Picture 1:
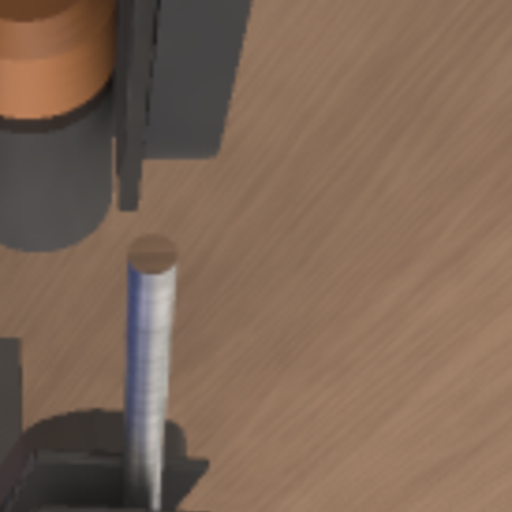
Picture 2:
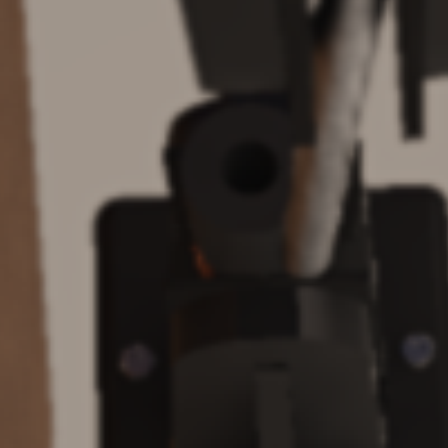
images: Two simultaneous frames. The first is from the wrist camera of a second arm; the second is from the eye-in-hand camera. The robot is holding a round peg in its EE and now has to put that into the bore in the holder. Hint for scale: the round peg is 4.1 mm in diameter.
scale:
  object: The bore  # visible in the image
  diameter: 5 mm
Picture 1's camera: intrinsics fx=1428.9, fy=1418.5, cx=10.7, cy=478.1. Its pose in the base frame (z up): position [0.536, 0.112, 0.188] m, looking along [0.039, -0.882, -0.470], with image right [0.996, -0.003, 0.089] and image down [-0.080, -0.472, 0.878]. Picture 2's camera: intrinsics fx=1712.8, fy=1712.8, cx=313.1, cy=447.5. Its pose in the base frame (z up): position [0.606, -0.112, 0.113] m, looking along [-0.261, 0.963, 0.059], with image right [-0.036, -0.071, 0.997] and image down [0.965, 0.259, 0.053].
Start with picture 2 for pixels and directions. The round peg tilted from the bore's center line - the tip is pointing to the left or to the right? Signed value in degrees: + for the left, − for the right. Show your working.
Tip at [304, 253]
30 mm back along its center line: [331, 108]
If it were straight, that would be at [304, 107]
The difference has a component of 27.5 px to the right
At about 15.3 px/mm, that's 27.5 / 15.3 = 1.8 mm
Its back end leans asin(1.8 / 30) = 3° that way, so its tip points to the left
So: 3
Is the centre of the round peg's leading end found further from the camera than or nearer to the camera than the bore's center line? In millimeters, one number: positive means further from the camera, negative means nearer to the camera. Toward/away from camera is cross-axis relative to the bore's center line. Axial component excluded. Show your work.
Picture 2: tip at [304, 253], bore at [249, 168]
Picture 1: tip at [152, 254], bore at [39, 190]
Let g be the gap along the axis, d the offset away from picture 2's camera, and s the offset to the right in picture 2
s ≈ 4.3 mm
In picture 2 it looks -7.3 mm out along the axis: 0.36 g + 0.93 d - 0.04 s = -7.3
In picture 1 it looks 5.6 mm out along the axis: 0.58 g - 0.03 d + 0.81 s = 5.6
Solving: g = 3.2 mm, d = -8.9 mm
So: -8.9
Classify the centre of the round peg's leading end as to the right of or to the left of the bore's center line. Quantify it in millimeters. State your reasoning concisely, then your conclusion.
Tip at [304, 253], bore at [249, 168]
Gap along the axis ≈ 3.2 mm
Pushed straight in, it lands at [305, 265]
Its miss has a component of 50.1 px to the right
Scale that way ≈ 11.79 px/mm
Offset = 50.1 / 11.79 = 4.2 mm
So: Right, 4.2 mm
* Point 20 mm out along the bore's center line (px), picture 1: [46, 318]
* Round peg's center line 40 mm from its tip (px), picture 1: [141, 481]
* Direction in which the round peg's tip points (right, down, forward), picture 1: [-0.06, -0.46, -0.89]
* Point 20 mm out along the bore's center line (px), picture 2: [240, 68]
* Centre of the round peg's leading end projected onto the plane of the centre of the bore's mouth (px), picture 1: [154, 232]
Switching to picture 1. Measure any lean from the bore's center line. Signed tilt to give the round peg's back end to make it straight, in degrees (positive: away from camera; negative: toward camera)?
+3°
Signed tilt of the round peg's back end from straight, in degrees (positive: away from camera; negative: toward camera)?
-3°
